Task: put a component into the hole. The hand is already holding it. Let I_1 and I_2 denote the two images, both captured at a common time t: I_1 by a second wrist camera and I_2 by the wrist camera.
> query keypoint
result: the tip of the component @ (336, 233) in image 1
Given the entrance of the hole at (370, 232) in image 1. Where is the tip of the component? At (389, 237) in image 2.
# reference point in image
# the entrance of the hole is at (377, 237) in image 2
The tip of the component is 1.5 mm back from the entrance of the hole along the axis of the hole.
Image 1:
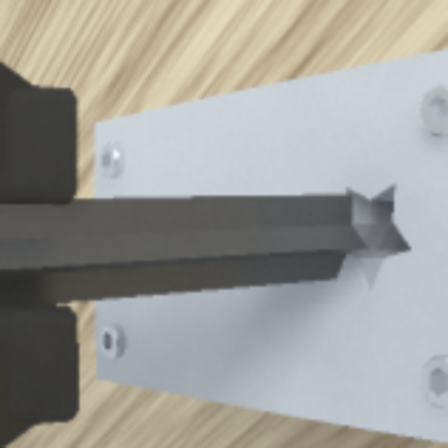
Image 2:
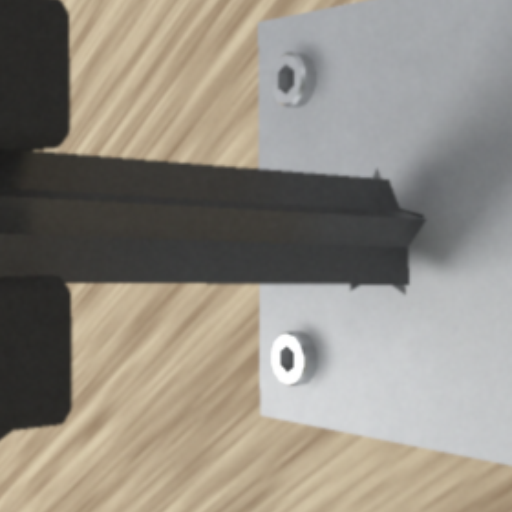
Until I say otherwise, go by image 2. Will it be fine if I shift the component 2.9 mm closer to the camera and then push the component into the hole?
Not yet. That move goes the wrong way. Swing the component's rear end 3° down in the image, pivoting on its tip. Shift the component 2.9 mm farther from the camera. Then slide it straight in.
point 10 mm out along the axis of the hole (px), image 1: (289, 230)
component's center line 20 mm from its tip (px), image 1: (158, 241)
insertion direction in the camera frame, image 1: [0.77, -0.02, 0.63]
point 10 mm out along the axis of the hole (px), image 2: (276, 239)
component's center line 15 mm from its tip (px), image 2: (227, 230)
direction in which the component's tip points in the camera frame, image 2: [0.77, 0.03, 0.64]
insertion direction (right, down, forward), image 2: [0.77, -0.02, 0.64]
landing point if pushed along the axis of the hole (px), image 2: (403, 236)
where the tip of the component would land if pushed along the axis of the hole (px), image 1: (348, 233)
